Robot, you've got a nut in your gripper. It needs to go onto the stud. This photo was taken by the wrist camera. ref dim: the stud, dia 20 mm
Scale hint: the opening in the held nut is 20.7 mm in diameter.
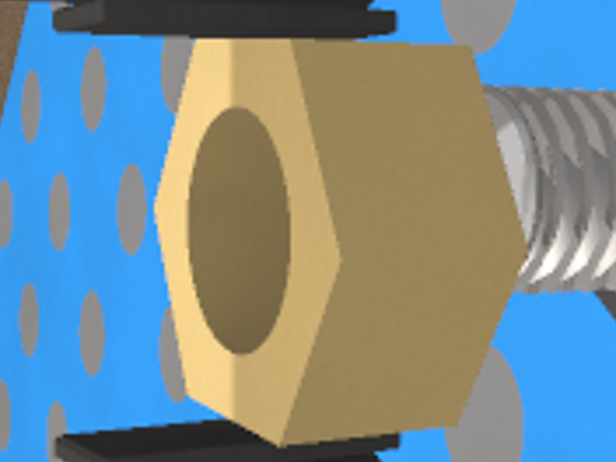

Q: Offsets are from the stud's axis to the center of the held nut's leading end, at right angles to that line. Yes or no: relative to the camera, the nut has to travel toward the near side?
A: No
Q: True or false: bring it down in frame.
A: False
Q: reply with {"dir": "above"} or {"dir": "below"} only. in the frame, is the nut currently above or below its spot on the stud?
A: {"dir": "below"}
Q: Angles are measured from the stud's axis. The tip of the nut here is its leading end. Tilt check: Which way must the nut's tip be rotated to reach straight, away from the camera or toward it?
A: The tip must be rotated 2° toward the camera.
